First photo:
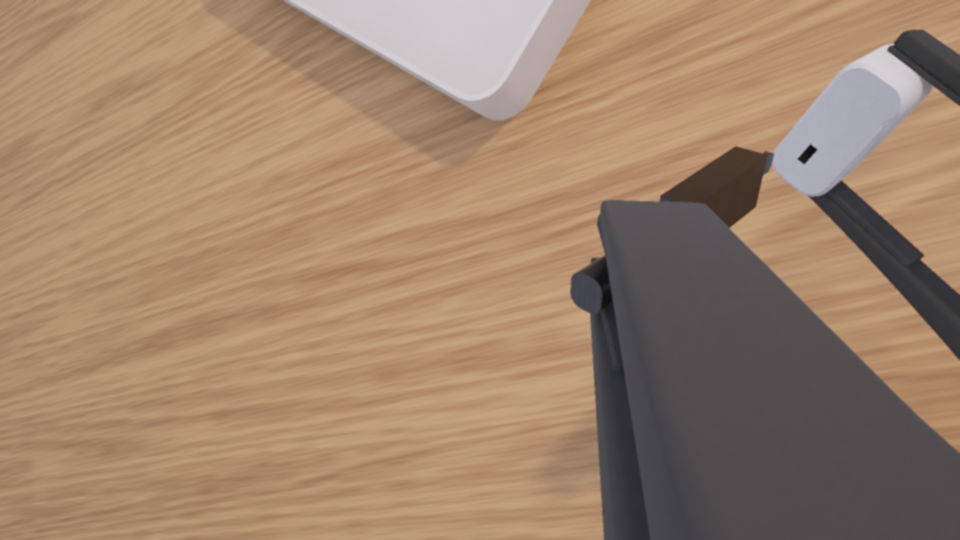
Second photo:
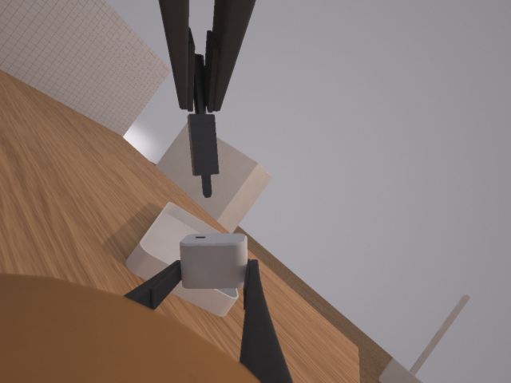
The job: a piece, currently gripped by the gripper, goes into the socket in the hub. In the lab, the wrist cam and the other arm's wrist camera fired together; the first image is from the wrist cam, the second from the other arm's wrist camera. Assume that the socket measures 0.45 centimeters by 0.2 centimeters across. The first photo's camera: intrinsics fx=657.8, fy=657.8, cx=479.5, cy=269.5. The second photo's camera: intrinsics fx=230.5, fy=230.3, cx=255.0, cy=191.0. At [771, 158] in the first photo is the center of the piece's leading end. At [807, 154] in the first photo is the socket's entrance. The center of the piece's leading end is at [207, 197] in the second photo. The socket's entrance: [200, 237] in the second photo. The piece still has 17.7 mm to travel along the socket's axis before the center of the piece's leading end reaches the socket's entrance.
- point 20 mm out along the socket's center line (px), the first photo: [765, 183]
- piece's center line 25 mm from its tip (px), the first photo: [706, 205]
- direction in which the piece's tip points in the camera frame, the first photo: [0.70, -0.42, 0.58]
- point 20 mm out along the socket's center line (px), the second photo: [198, 193]
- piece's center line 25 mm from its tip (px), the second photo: [203, 141]
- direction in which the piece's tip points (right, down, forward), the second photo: [0.05, 0.99, 0.15]
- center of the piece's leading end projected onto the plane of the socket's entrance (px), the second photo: [209, 235]
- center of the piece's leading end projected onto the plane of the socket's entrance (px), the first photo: [807, 134]

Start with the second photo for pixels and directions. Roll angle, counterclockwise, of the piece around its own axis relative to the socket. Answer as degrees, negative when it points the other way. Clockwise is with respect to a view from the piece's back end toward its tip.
+25

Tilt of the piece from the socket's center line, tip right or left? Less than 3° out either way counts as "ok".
ok

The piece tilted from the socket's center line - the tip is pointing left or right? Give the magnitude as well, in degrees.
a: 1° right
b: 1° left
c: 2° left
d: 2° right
d

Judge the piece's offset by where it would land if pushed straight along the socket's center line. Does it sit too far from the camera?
Yes.
